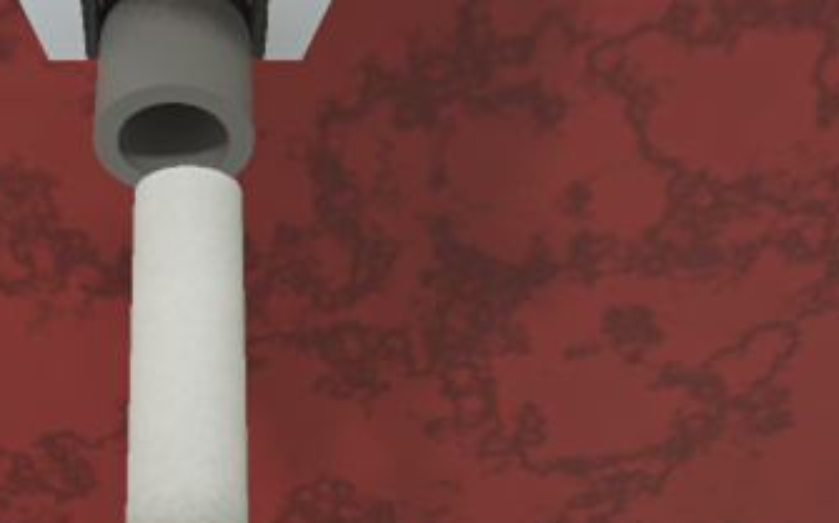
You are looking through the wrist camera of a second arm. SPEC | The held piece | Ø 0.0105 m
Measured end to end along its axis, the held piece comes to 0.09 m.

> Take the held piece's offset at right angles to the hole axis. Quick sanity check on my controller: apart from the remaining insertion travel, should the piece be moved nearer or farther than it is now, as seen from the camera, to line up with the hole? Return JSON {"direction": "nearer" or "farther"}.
{"direction": "farther"}

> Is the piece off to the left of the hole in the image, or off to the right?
It's off to the right.

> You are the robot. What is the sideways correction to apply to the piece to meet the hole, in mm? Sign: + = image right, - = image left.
-1.6 mm

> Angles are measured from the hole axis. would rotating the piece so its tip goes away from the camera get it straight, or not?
yes

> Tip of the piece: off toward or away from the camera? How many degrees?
Toward, 9°

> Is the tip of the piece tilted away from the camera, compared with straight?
No
